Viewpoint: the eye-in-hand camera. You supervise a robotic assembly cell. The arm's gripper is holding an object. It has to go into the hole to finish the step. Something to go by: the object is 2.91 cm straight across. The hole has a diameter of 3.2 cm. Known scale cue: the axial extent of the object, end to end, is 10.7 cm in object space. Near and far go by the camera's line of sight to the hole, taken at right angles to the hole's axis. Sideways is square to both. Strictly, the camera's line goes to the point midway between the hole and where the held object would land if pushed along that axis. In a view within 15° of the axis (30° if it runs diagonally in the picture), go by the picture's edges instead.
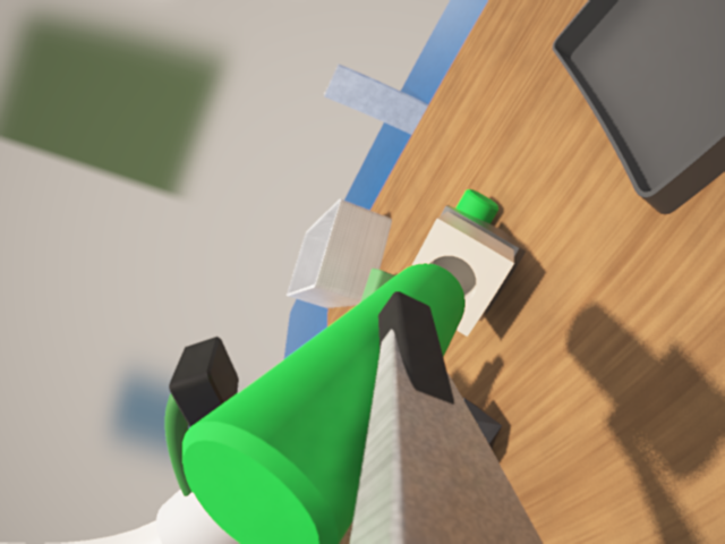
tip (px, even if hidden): (427, 300)
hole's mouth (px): (449, 282)
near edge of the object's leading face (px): (444, 272)
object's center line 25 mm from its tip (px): (408, 323)
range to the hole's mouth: 22.9 cm
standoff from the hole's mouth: 81 mm
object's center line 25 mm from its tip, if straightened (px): (411, 325)
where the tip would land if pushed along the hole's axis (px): (456, 254)
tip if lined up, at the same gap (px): (416, 339)
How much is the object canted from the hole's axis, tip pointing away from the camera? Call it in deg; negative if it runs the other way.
0
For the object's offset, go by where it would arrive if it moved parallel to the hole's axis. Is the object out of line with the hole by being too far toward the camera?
Yes
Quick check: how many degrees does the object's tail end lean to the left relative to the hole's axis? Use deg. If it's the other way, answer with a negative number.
2
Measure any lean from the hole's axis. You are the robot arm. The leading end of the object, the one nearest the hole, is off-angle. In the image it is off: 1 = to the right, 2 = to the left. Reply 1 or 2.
1
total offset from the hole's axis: 17 mm
